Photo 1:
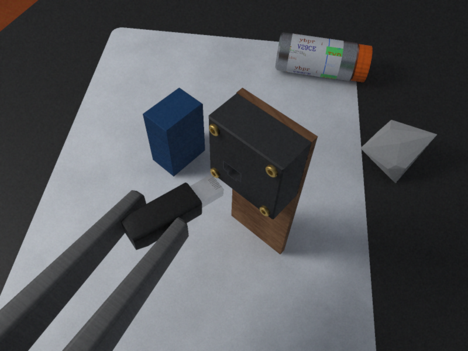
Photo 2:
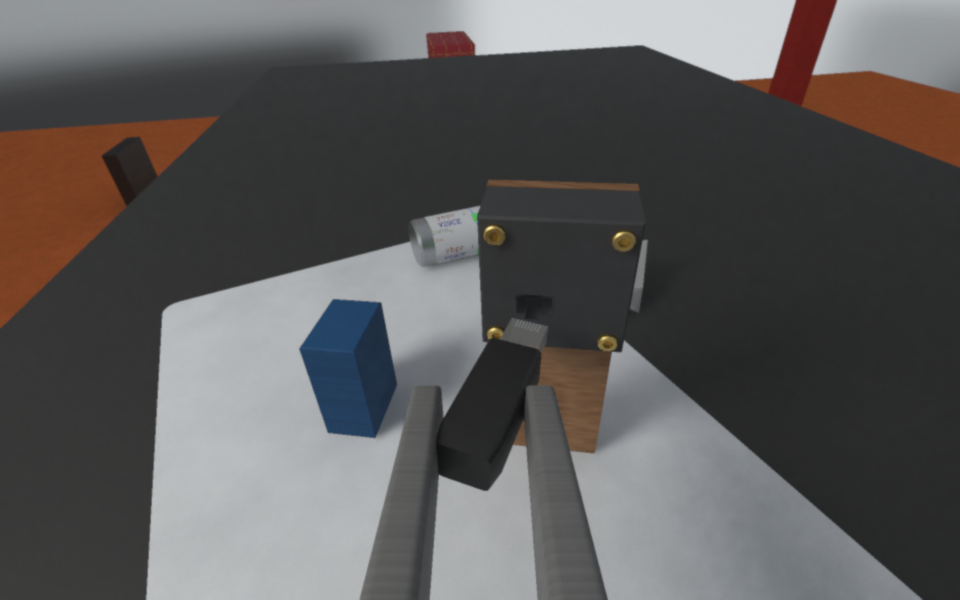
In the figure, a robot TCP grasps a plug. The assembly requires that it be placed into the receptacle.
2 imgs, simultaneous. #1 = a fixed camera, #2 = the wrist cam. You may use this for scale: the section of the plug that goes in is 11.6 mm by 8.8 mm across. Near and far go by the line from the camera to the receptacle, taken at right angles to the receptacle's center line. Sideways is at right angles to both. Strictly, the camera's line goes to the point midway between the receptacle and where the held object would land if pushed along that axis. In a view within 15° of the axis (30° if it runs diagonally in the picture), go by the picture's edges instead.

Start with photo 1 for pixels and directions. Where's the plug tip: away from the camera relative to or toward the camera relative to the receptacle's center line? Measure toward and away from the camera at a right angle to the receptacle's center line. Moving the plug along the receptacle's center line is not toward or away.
away
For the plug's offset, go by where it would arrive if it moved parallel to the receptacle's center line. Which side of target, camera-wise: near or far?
Far.
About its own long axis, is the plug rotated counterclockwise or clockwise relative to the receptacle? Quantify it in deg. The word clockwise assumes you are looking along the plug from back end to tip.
clockwise, 2 deg
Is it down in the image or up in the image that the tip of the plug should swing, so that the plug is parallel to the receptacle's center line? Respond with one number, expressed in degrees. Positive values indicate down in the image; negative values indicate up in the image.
-12
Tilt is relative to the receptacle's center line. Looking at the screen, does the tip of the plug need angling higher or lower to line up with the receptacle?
Higher
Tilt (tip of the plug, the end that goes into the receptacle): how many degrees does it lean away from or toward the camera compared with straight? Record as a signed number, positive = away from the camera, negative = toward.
-4°
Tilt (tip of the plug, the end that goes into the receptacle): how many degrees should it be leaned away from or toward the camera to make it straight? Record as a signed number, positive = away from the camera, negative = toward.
4°
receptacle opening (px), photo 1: (232, 171)
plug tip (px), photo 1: (217, 184)
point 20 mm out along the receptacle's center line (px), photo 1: (207, 194)
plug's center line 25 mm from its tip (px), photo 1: (178, 207)
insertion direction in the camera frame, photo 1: [0.66, -0.61, 0.43]
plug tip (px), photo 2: (529, 329)
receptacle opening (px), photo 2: (533, 305)
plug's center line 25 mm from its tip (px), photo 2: (503, 383)
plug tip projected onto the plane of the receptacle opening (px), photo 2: (531, 308)
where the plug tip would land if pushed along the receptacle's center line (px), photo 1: (231, 171)
